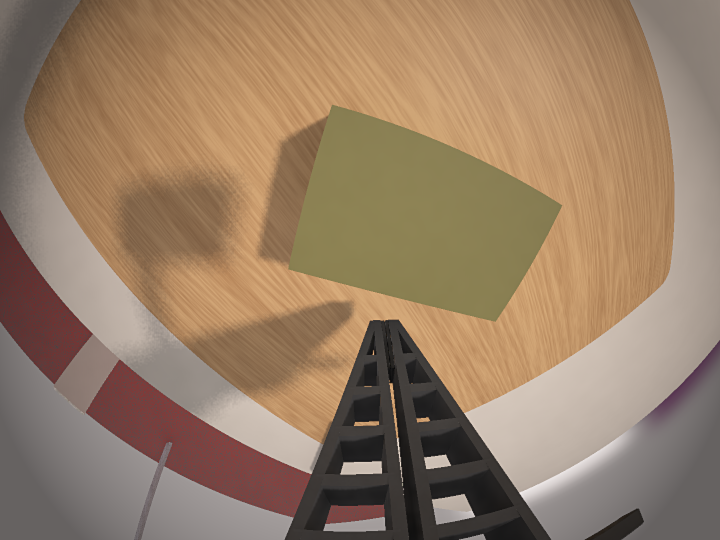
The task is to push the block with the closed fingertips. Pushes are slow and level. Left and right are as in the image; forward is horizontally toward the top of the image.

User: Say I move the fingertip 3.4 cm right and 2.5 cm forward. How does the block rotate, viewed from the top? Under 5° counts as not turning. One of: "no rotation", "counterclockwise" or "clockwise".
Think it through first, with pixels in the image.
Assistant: The push goes from (383, 328) to (474, 275).
In the image, it goes mostly right.
The center of mass is at (424, 215). Projected to the push's height, it's at (431, 225).
The push's line passes below the center of mass.
Pushing right, below the center of mass, turns it counterclockwise.
Answer: counterclockwise
